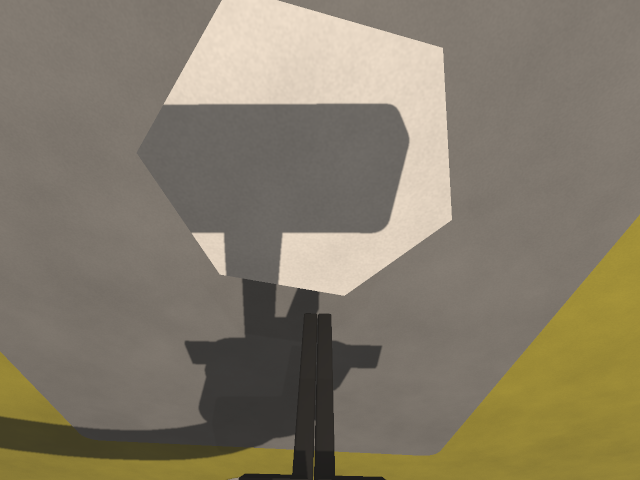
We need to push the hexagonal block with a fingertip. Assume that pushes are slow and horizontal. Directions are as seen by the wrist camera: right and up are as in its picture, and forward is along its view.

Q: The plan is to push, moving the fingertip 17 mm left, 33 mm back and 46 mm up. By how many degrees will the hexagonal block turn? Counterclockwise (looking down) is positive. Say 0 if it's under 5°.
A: -21

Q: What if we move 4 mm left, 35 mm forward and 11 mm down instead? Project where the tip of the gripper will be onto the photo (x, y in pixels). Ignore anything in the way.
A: [310, 328]

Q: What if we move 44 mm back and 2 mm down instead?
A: [315, 396]

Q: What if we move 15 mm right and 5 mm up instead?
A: [358, 312]
